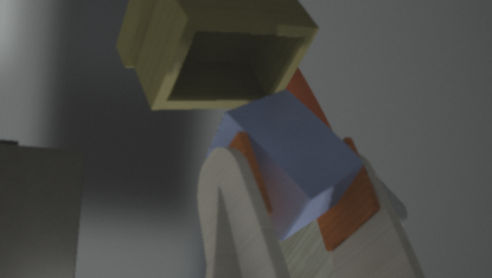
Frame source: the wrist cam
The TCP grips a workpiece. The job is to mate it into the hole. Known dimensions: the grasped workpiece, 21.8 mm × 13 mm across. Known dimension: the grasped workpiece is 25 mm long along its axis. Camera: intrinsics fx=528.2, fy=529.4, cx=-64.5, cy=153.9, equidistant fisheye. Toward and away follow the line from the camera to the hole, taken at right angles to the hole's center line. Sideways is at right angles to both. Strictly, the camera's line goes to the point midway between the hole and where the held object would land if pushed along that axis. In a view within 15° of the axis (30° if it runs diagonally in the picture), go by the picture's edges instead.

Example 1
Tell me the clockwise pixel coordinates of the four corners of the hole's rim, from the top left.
(197, 32), (302, 39), (268, 98), (169, 99)

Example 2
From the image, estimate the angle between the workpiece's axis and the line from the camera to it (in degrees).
67

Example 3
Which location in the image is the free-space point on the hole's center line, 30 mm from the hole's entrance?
(297, 189)

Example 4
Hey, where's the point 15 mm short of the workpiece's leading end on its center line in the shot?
(292, 167)

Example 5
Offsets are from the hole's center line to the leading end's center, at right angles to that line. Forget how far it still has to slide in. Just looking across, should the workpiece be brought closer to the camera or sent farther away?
closer

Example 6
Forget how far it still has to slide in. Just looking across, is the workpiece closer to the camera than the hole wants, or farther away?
farther away

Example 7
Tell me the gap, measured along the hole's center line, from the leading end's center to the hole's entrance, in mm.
6.1

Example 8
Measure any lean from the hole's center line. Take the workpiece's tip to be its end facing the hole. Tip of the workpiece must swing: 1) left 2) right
2

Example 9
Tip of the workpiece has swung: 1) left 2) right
1

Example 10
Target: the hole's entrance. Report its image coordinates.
(237, 68)

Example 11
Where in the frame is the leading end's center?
(246, 121)

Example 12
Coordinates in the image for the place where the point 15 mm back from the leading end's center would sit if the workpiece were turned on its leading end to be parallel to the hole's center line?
(272, 178)

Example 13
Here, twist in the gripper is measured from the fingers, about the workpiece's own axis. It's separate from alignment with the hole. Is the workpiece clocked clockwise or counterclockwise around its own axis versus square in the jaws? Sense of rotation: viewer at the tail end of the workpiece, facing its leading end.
Counterclockwise

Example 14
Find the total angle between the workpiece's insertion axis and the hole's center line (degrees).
20
